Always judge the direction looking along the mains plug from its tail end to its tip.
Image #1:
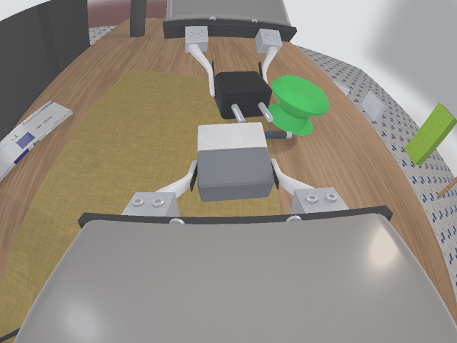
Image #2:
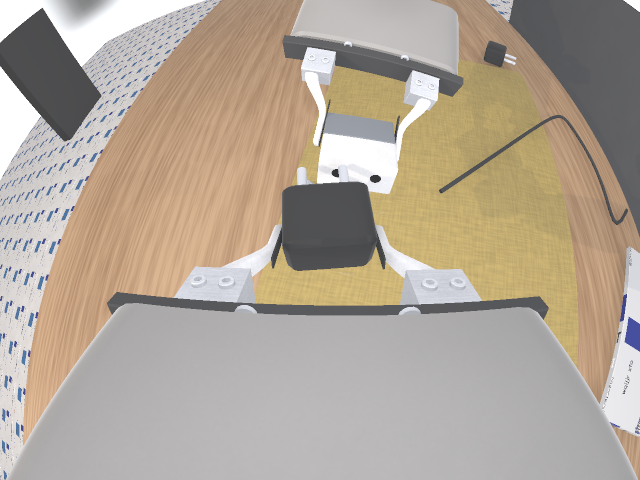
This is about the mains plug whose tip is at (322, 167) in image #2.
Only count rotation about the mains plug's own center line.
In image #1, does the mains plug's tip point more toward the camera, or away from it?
Toward
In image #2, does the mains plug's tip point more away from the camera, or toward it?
Away
